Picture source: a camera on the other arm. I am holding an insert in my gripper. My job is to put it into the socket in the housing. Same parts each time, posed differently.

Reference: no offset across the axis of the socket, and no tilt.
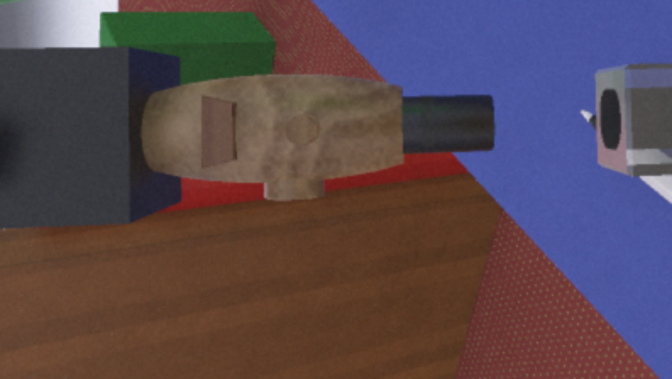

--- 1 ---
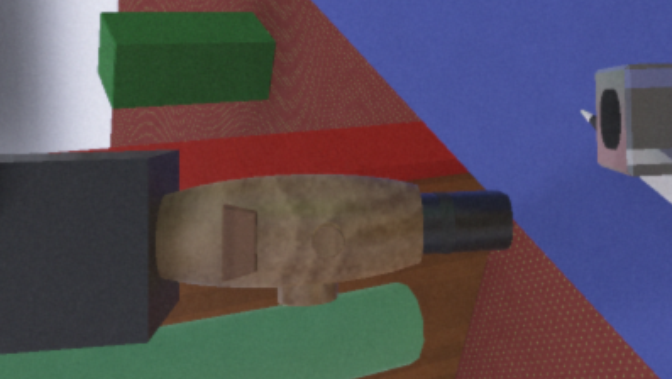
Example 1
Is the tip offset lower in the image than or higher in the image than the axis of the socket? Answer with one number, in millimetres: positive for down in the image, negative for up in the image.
8.6
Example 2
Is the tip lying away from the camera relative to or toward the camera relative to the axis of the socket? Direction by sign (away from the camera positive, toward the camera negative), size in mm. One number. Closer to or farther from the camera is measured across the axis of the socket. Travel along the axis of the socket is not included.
1.4
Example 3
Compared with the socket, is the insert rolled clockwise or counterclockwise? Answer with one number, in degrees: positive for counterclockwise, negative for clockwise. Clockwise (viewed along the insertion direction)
0
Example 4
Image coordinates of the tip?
(503, 219)

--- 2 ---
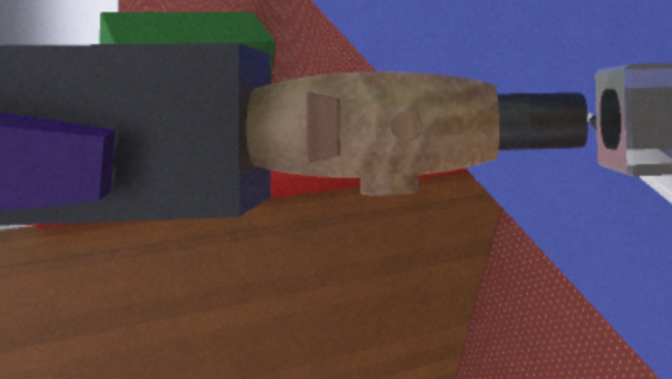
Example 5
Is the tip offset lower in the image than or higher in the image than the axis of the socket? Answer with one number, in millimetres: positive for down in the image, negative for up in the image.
0.0
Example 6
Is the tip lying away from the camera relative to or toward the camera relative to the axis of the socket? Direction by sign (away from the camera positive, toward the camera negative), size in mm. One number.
0.0
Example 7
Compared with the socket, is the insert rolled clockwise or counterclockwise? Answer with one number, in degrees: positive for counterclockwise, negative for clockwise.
0
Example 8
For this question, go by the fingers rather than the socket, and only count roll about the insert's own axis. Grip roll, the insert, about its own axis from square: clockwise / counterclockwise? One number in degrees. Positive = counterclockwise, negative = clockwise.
6
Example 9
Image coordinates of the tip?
(579, 119)

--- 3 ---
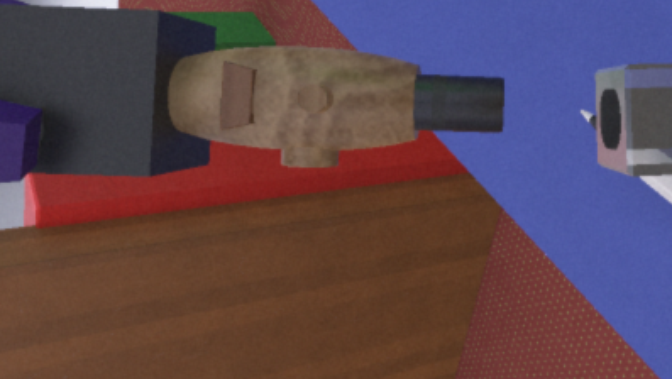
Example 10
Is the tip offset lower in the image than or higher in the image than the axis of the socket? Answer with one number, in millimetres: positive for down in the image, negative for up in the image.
-1.5
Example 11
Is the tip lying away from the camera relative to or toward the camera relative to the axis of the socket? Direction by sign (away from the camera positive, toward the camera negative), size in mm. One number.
1.0
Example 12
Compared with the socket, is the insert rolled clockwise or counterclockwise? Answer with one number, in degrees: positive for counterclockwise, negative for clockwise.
0
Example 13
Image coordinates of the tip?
(503, 105)

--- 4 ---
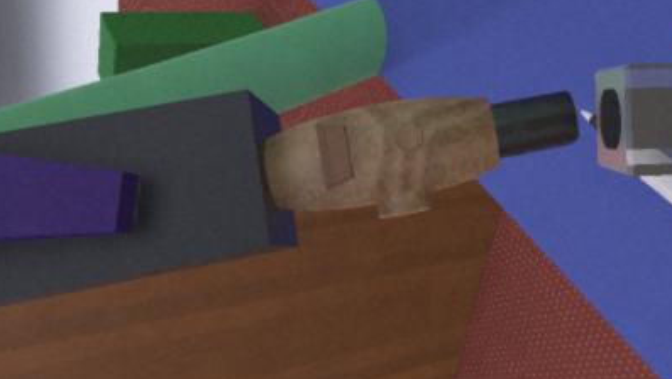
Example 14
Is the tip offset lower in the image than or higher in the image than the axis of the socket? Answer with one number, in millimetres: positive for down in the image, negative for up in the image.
-0.2
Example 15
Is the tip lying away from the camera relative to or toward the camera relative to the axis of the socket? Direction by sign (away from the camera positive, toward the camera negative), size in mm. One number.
5.8
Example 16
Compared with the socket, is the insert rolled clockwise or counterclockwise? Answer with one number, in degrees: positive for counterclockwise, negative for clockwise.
10
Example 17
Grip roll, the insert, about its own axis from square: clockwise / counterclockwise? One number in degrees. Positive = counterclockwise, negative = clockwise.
0
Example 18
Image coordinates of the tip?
(570, 117)

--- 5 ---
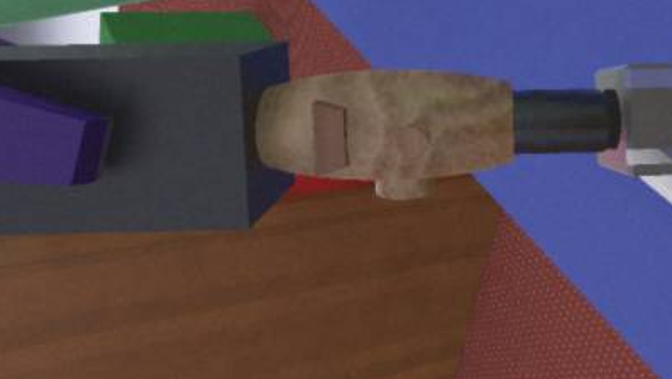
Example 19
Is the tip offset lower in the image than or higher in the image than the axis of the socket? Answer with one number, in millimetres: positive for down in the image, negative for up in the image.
0.0
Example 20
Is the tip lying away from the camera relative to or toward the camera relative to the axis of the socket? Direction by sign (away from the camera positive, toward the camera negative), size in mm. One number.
-4.2
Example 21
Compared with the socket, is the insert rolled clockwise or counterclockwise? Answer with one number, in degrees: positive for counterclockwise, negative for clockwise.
-9
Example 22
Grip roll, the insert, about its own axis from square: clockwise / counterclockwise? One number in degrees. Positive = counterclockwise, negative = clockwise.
-9
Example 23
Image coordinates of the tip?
(603, 119)

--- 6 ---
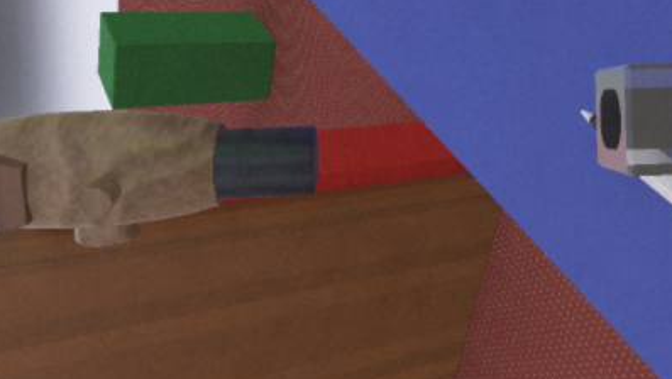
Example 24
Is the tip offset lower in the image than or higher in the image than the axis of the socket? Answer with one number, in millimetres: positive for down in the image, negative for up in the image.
2.8
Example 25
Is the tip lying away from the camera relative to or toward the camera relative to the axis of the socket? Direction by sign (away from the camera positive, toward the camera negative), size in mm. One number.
-0.1
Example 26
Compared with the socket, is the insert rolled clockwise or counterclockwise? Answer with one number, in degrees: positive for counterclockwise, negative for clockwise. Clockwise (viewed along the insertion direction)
-15
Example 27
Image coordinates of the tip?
(315, 159)

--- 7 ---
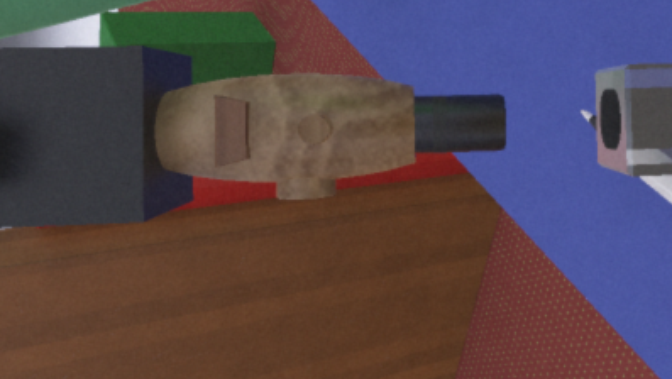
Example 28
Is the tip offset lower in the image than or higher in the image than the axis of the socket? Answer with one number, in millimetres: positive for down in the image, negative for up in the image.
0.0
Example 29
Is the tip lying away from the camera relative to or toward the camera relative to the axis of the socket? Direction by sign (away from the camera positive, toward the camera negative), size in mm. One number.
0.0
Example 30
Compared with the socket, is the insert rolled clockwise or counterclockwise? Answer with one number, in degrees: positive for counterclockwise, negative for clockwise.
0
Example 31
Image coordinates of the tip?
(502, 121)
